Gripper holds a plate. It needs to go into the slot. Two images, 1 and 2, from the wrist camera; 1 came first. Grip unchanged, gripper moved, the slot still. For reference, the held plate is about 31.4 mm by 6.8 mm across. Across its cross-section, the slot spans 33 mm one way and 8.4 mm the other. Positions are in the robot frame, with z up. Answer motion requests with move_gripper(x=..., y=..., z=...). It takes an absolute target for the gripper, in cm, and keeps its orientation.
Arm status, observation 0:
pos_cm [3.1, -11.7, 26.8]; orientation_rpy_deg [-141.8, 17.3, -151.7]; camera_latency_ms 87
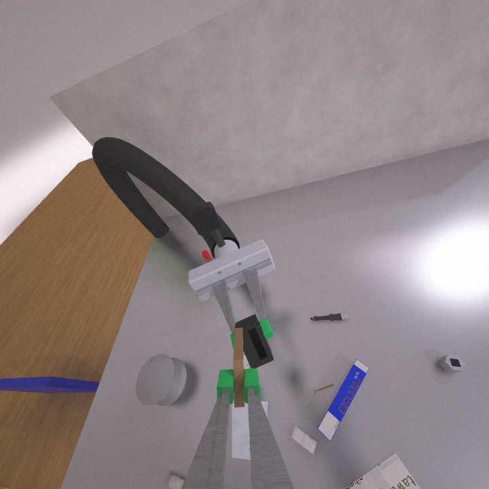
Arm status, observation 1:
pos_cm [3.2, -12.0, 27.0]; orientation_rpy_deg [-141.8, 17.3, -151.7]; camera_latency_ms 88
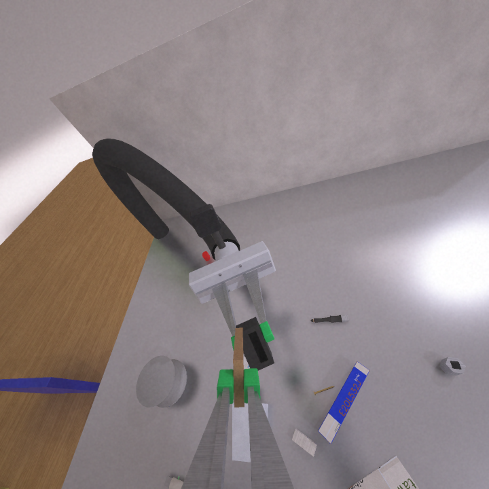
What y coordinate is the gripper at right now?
-12.0
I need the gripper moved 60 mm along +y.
move_gripper(x=3.2, y=-6.0, z=27.0)
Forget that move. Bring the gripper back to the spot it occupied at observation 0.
move_gripper(x=3.1, y=-11.7, z=26.8)
